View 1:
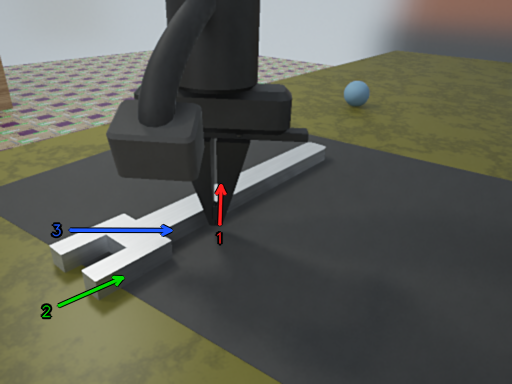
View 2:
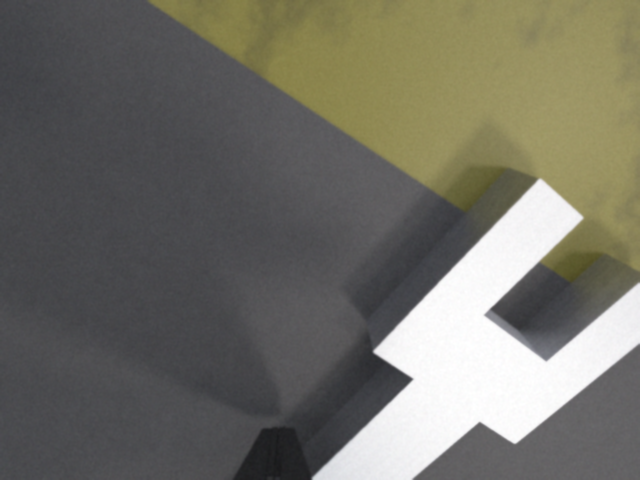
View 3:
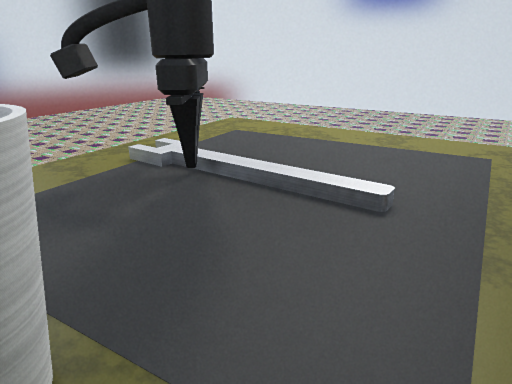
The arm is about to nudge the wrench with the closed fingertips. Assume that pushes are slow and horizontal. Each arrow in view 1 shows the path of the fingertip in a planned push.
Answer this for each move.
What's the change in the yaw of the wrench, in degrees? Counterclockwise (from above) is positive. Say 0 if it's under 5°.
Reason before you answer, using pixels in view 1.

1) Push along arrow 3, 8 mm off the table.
Center of mass: [220, 198]
Path: [70, 230] to [170, 230]
Looking along the push, its line passes 52 mm right of the center of mass.
Pushing on the right turns it counterclockwise.
Answer: 13
